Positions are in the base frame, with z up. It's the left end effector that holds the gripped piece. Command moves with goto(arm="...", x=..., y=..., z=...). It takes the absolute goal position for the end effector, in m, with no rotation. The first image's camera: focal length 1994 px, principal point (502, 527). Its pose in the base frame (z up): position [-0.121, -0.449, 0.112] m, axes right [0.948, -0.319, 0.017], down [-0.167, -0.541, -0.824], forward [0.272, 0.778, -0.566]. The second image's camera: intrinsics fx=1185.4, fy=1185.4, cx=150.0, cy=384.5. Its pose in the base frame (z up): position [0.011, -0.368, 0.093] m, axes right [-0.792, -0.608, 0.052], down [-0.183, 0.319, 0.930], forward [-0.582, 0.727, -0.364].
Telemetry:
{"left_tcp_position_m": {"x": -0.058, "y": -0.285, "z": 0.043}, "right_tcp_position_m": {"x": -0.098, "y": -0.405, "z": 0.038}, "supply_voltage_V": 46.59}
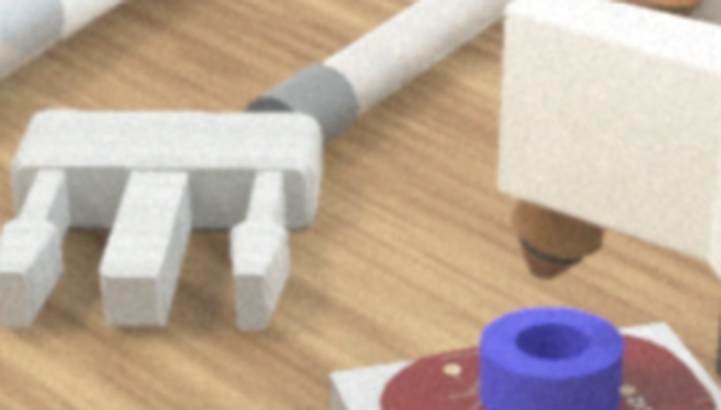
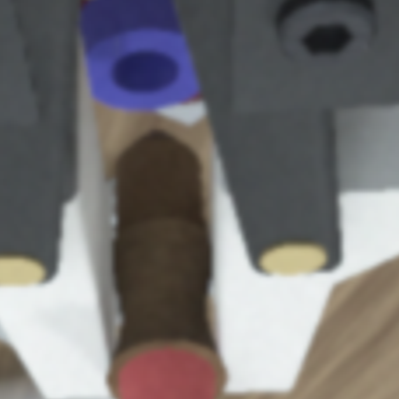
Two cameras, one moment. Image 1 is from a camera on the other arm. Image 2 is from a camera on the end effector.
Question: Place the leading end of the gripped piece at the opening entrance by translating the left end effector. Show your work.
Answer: Now at {"x": -0.058, "y": -0.285, "z": 0.043}
Move by {"x": 0.001, "y": 0.000, "z": -0.008}
x: -0.058 + 0.001 = -0.057
y: -0.285 + 0.000 = -0.285
z: 0.043 - 0.008 = 0.035
So: goto(arm="left", x=-0.057, y=-0.285, z=0.035)
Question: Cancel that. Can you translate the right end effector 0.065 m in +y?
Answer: goto(arm="right", x=-0.098, y=-0.340, z=0.038)
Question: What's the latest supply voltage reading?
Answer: 46.59 V
